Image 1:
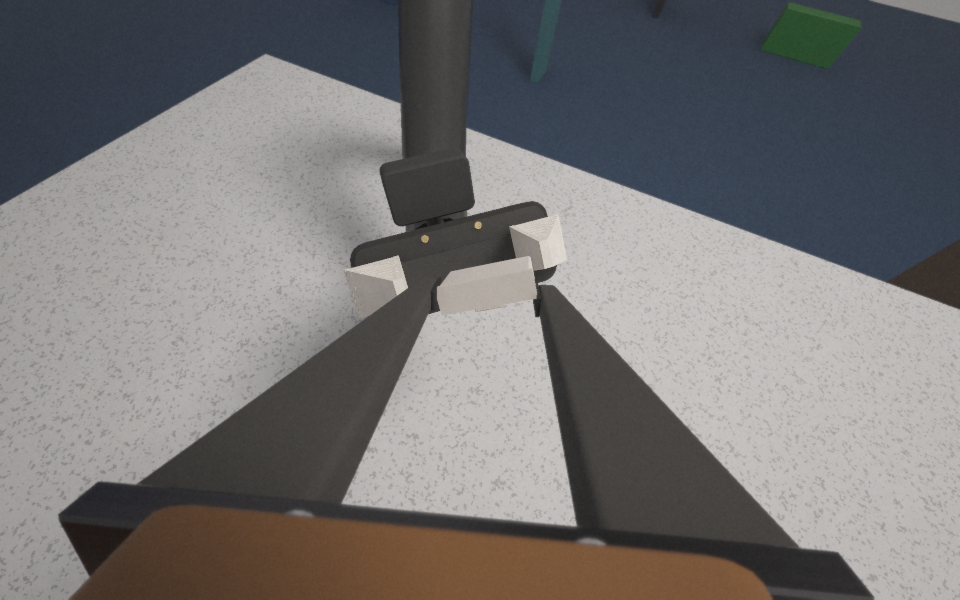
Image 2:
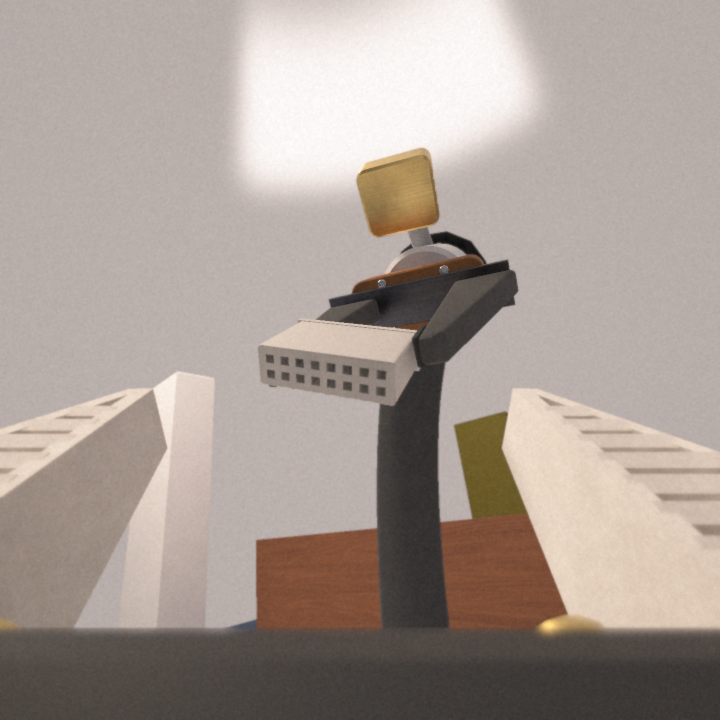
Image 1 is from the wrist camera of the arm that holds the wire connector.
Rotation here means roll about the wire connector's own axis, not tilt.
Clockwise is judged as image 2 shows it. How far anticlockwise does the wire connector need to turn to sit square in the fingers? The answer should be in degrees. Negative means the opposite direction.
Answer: 16
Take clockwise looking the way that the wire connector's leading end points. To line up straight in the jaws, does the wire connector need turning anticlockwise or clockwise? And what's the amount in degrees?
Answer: clockwise, 16°
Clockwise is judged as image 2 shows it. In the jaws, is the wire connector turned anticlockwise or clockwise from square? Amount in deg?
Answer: clockwise, 16°
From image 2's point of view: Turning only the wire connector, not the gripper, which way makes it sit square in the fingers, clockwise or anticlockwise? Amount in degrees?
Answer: anticlockwise, 16°
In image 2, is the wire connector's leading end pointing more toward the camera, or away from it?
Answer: toward
